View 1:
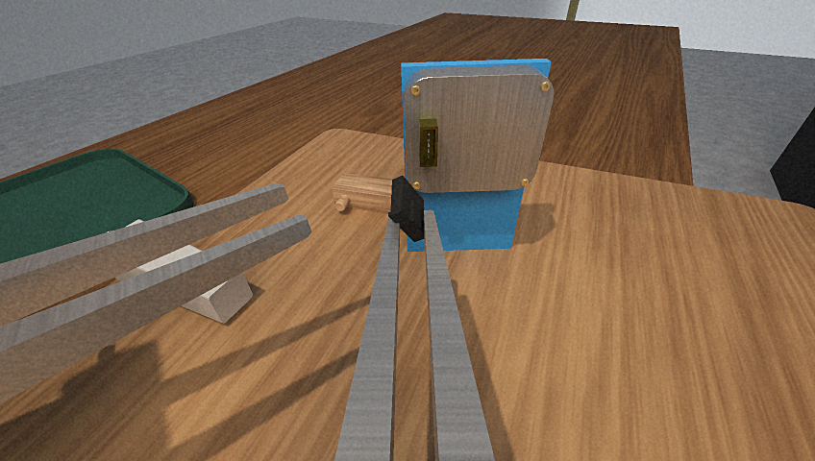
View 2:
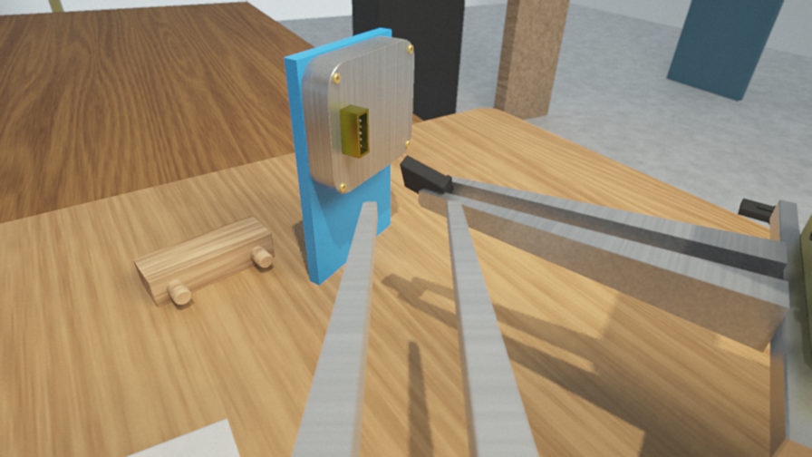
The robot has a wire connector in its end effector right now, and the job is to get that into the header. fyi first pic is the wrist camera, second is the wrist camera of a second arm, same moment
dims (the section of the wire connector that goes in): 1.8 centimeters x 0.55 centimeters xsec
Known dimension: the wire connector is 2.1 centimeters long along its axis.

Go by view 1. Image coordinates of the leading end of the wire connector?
[408, 190]
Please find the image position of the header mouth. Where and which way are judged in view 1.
[428, 147]
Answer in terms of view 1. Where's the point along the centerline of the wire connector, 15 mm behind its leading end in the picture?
[408, 216]
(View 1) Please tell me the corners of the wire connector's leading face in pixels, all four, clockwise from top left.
[391, 179], [402, 174], [424, 200], [413, 204]
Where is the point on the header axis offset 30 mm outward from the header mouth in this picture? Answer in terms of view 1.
[433, 180]
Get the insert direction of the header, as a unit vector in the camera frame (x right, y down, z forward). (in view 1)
[-0.02, -0.63, 0.77]
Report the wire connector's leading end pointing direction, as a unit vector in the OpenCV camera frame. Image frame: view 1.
[0.01, -0.78, 0.62]
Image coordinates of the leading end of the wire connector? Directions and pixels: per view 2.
[405, 171]
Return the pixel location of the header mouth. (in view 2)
[363, 134]
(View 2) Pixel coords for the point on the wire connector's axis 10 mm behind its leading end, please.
[425, 182]
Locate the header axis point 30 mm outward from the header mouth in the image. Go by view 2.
[422, 150]
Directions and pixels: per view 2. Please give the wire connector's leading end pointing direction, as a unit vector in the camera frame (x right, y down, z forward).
[-0.82, -0.49, 0.31]
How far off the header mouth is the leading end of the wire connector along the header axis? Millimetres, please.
28.4 mm
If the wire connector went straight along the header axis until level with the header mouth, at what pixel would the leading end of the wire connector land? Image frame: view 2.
[349, 154]
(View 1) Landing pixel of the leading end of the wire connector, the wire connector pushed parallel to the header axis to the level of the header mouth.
[407, 158]
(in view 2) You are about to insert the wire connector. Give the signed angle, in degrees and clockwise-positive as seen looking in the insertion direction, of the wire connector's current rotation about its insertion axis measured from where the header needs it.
-30.5°
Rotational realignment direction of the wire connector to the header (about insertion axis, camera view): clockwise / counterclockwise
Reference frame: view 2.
clockwise
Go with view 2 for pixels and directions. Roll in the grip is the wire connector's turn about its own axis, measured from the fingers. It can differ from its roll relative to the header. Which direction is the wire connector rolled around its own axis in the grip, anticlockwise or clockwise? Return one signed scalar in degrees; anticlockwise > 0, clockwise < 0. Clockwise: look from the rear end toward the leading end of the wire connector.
30.9
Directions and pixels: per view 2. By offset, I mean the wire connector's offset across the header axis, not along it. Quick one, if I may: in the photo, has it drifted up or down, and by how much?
Down, 10.1 mm
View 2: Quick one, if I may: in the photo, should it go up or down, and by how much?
Up, 10.1 mm
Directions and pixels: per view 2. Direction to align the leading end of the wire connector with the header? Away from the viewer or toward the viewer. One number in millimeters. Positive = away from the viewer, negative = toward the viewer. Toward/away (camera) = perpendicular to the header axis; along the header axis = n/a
6.5
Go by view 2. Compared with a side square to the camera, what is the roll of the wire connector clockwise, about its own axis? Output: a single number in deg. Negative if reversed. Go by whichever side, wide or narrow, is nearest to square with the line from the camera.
23.6
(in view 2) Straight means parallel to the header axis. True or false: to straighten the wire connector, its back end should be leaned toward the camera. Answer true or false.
true
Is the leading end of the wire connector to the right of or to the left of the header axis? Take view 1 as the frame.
Left
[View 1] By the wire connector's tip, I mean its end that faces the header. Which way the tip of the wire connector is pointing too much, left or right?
It points too much to the right.
